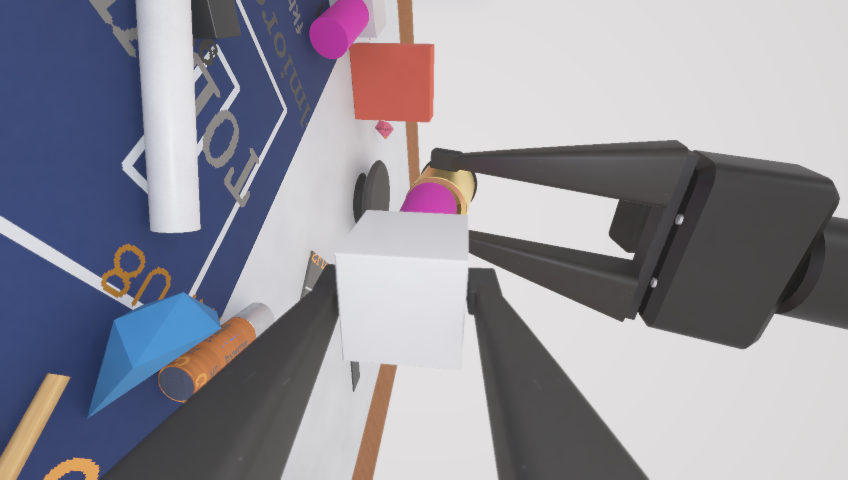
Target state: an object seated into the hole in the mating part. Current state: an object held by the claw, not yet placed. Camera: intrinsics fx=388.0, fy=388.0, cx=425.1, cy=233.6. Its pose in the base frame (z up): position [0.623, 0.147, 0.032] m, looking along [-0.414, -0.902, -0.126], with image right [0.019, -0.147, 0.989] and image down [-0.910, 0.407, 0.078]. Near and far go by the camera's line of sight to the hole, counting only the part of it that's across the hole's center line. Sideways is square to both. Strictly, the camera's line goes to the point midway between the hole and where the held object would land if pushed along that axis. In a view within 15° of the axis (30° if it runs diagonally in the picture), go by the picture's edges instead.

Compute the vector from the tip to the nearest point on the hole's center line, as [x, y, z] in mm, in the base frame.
[-1.9, 0.1, 1.5]
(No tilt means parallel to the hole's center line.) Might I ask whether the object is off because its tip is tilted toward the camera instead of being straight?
No
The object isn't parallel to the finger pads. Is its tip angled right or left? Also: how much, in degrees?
4.4° right
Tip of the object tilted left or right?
Left
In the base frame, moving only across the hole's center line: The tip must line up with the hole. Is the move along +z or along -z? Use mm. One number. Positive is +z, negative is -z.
1.5
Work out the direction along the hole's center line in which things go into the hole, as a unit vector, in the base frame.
[0.00, -1.00, 0.06]
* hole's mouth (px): (435, 208)
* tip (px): (430, 208)
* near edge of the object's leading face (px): (442, 185)
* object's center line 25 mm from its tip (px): (425, 225)
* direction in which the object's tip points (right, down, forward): [0.10, -0.37, 0.92]
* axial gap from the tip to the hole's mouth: 6.0 mm
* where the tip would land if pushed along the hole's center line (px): (432, 204)
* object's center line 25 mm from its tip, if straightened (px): (419, 226)
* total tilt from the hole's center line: 6.7°
